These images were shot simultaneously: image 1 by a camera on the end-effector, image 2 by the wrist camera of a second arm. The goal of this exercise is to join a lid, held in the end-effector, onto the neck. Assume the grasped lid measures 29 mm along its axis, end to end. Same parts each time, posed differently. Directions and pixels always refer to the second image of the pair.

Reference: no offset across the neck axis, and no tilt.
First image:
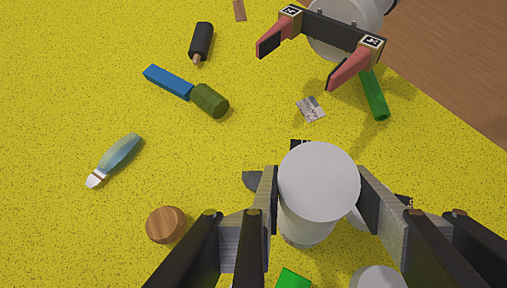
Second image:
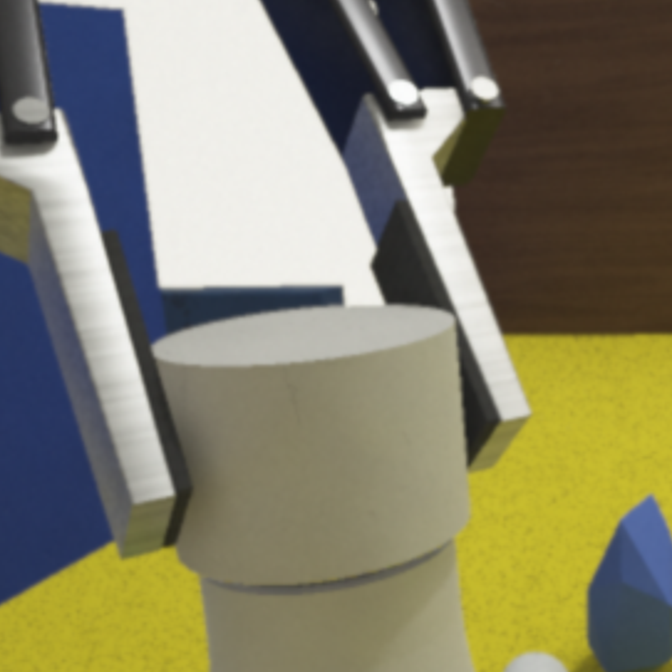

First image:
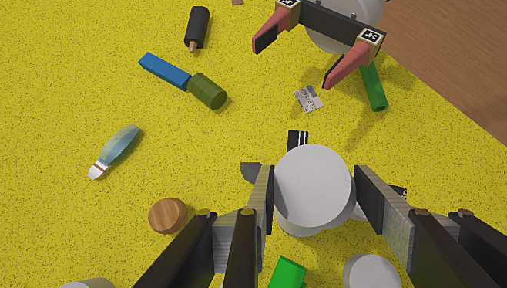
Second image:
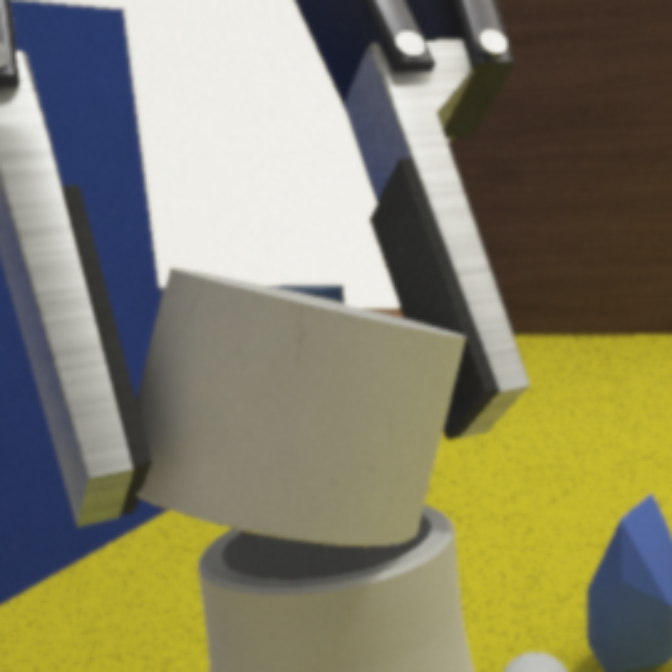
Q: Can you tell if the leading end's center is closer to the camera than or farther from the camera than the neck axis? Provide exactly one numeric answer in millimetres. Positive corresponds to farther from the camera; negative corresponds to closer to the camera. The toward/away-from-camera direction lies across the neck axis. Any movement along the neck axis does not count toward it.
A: -2.5
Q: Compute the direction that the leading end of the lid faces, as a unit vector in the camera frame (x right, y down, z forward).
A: [-0.24, 0.97, -0.02]

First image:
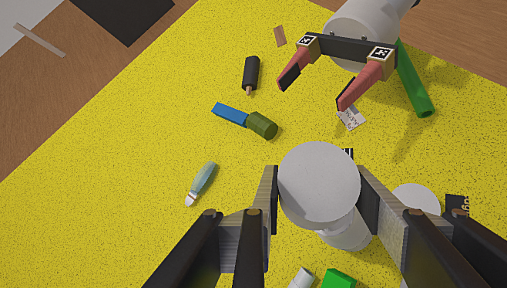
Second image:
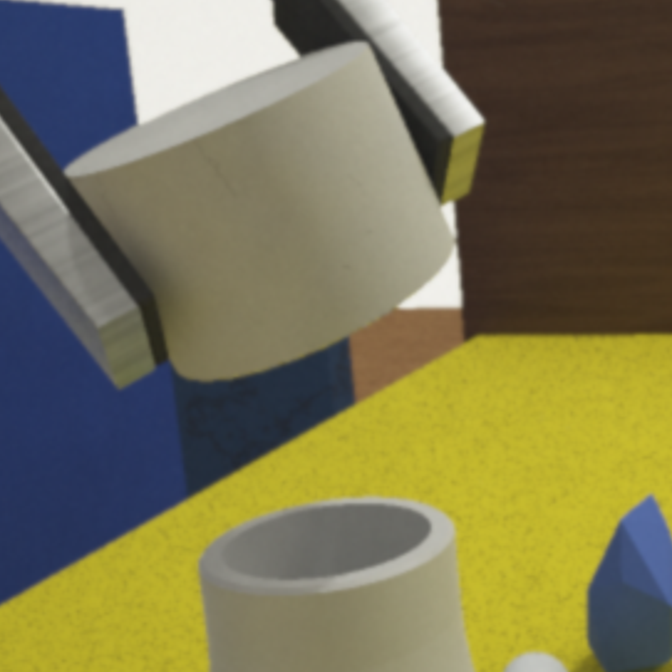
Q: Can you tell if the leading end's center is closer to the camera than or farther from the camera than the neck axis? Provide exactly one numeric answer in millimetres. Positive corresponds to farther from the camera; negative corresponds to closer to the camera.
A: -2.3
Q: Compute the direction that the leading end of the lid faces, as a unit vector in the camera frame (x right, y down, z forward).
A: [0.34, 0.86, 0.38]
